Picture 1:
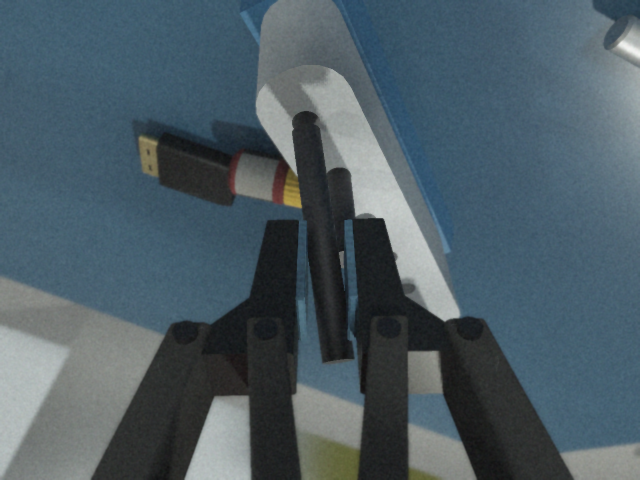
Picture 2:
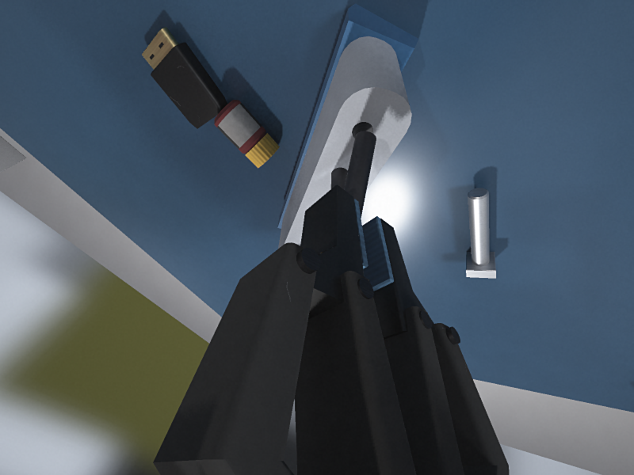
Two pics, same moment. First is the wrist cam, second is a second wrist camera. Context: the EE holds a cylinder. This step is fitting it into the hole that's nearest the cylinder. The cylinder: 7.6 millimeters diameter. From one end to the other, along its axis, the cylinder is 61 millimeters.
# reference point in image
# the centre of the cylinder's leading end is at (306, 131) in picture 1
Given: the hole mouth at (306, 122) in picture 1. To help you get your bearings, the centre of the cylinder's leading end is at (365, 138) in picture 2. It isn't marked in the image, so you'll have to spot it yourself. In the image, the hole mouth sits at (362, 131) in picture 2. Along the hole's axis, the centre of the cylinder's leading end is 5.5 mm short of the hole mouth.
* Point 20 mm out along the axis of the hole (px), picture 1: (307, 171)
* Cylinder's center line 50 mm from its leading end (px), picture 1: (332, 315)
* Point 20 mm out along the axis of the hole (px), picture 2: (365, 167)
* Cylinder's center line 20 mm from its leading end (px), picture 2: (355, 187)
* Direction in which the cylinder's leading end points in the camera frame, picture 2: [0.22, -0.94, 0.25]
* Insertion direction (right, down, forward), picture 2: [0.05, -0.82, 0.57]
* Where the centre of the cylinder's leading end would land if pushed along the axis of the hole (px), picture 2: (365, 129)
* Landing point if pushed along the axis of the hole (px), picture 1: (305, 119)
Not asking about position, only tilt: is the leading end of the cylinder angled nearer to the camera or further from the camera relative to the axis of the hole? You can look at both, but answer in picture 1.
Nearer
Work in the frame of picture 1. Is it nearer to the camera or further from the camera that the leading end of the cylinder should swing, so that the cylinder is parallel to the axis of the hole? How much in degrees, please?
Further, 21°
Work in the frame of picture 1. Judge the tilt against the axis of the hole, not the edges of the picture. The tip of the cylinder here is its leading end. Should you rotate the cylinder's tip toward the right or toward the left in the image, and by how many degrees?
Toward the right, 5°
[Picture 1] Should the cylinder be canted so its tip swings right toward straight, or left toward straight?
Right
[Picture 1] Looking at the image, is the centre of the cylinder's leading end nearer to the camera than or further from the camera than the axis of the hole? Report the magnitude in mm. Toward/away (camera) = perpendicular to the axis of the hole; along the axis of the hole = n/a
Nearer, 1.3 mm
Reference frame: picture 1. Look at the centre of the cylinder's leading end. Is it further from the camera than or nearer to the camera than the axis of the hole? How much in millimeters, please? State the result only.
Nearer, 1.3 mm
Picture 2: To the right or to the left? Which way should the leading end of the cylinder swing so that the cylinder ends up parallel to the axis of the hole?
Left
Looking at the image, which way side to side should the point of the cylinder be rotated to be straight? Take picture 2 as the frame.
Left
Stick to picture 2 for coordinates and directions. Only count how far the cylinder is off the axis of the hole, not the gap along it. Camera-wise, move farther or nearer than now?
Farther
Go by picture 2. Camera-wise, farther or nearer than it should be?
Nearer
